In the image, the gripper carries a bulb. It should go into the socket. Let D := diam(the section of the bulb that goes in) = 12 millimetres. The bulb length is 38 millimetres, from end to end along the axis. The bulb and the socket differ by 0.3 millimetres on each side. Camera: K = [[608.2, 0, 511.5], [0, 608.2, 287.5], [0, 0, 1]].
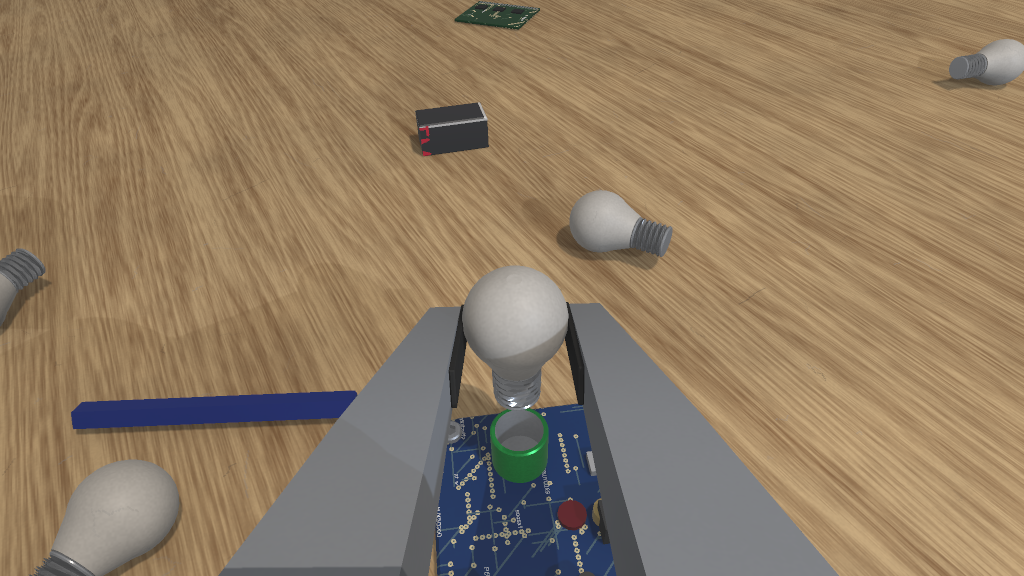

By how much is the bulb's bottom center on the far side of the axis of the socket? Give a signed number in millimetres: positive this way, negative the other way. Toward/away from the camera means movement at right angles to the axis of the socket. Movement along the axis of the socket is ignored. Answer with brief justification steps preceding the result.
Bottom at (517, 392), socket at (519, 429)
Gap along the axis ≈ 10.6 mm
Pushed straight in, it lands at (517, 417)
Its miss has a component of 12.1 px to the far side
Scale that way ≈ 3.25 px/mm
Offset = 12.1 / 3.25 = 3.7 mm
So: 3.7

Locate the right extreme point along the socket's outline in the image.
(543, 429)

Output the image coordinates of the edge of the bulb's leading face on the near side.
(517, 411)

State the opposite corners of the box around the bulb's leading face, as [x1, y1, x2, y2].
[494, 374, 540, 411]

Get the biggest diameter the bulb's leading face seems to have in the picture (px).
46

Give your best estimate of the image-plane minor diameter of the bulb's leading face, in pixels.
37

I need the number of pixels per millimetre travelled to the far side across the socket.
3.3

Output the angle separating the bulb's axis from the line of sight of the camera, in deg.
38

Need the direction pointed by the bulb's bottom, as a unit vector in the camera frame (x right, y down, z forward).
[0.02, 0.74, 0.68]

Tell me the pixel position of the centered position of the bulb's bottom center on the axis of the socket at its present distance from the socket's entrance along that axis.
(518, 404)

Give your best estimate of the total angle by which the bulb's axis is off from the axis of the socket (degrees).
0
